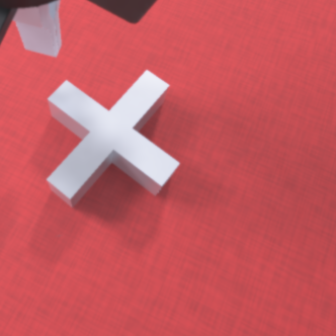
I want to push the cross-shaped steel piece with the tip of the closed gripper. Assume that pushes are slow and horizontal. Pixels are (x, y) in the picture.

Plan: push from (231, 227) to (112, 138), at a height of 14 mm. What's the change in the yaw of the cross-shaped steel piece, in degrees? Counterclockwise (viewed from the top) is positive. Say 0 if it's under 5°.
0
